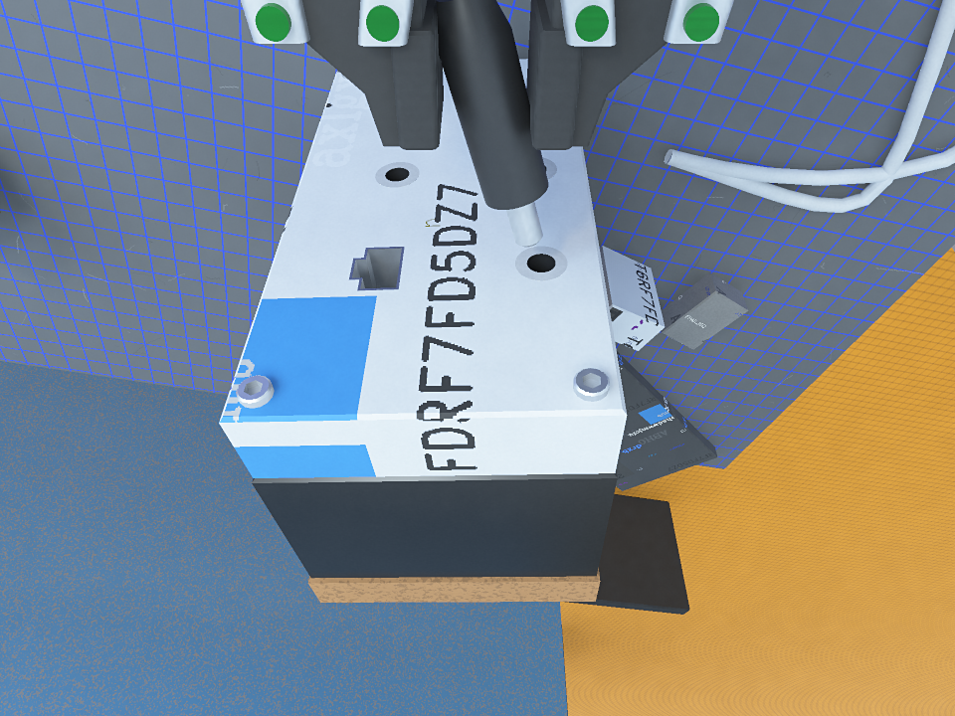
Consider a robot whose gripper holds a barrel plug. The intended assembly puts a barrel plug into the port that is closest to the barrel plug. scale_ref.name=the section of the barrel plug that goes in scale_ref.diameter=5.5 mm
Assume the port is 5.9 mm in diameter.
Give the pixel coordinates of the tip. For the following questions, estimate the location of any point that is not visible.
(530, 241)
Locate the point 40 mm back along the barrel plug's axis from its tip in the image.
(471, 27)
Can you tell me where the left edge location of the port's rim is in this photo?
(526, 263)
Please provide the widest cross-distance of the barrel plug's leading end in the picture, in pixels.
20 px
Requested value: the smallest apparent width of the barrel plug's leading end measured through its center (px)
11 px
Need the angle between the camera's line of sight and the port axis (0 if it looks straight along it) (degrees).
49 degrees
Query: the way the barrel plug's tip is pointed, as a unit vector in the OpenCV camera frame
[0.28, 0.71, 0.64]
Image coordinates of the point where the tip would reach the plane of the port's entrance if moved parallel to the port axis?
(529, 270)
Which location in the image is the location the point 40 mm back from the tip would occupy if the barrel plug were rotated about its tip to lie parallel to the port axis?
(532, 27)
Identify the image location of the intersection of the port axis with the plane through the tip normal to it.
(542, 233)
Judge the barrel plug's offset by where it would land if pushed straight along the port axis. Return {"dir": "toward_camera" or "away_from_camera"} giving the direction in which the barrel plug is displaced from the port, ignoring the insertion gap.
{"dir": "toward_camera"}
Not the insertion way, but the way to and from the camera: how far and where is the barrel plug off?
2.3 mm too close to the camera
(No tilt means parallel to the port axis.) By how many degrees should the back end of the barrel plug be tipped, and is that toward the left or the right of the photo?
14°, toward the right.
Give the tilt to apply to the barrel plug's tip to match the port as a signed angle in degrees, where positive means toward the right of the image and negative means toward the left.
-14°
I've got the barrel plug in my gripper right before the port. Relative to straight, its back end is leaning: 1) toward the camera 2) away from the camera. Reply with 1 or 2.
2
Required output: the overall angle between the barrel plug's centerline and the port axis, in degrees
15 degrees
